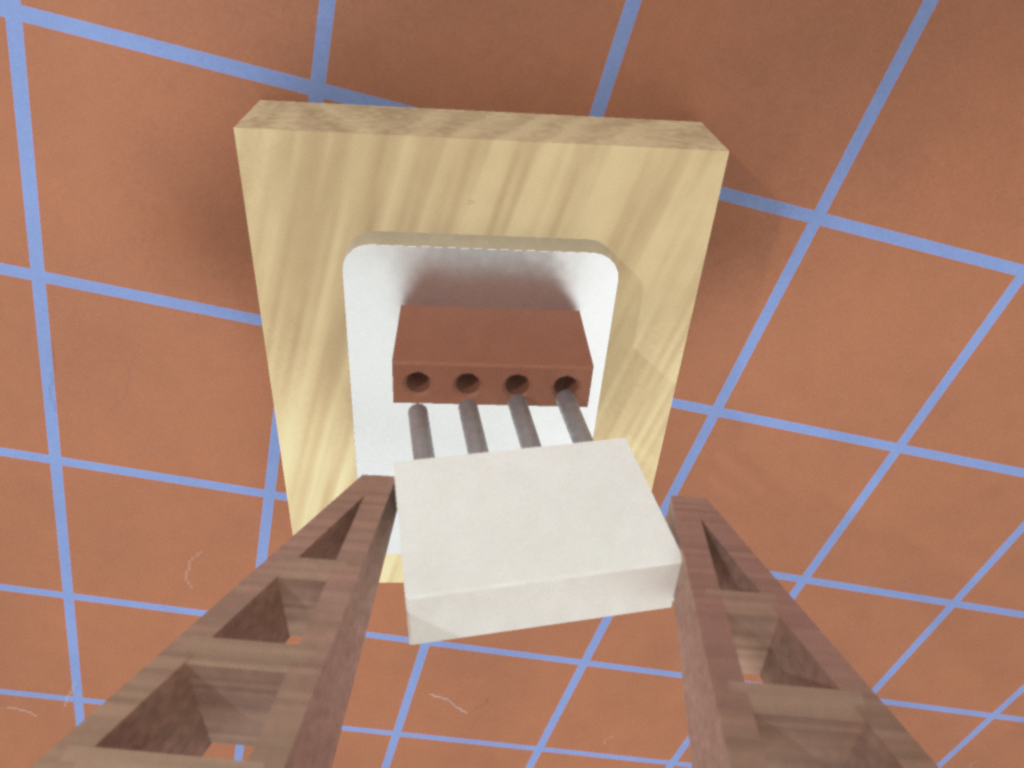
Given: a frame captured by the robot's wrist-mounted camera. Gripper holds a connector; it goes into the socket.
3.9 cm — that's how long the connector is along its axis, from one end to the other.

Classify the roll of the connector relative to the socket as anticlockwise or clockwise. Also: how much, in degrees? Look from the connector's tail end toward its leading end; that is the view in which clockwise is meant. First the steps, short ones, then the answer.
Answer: Across its leading end, its midline runs from (408, 412) to (573, 396)
Matched to the socket, that would run from (408, 409) to (572, 399)
So it's rolled about 2° anticlockwise
Answer: 2 degrees anticlockwise
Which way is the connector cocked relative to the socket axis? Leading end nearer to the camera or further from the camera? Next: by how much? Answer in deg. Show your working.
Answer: Leading end at (492, 404)
30 mm back along its center line: (531, 546)
If it were straight, that would be at (498, 543)
The difference has a component of 6.4 px further from the camera
At about 5.48 px/mm, that's 6.4 / 5.48 = 1.2 mm
Its tail end leans asin(1.2 / 30) = 2° that way, so its leading end points nearer to the camera
Answer: 2 degrees nearer
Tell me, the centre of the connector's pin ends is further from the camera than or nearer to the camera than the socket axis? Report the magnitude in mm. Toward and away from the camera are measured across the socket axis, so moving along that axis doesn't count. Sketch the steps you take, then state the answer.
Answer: Leading end at (492, 404), socket at (492, 386)
Gap along the axis ≈ 2.1 mm
Pushed straight in, it lands at (492, 396)
Its miss has a component of 10.8 px further from the camera
Scale that way ≈ 5.04 px/mm
Offset = 10.8 / 5.04 = 2.1 mm
Answer: 2.1 mm further
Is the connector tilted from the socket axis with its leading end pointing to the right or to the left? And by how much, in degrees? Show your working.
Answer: Leading end at (492, 404)
30 mm back along its center line: (531, 546)
If it were straight, that would be at (498, 543)
The difference has a component of 33.0 px to the right
At about 7.83 px/mm, that's 33.0 / 7.83 = 4.2 mm
Its tail end leans asin(4.2 / 30) = 8° that way, so its leading end points to the left
Answer: 8 degrees left
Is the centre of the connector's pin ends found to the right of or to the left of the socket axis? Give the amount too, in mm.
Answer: 0.1 mm left
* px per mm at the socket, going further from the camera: 5.1
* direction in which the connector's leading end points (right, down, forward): [-0.18, -0.58, 0.79]
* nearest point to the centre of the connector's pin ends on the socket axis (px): (492, 393)
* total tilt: 8 degrees
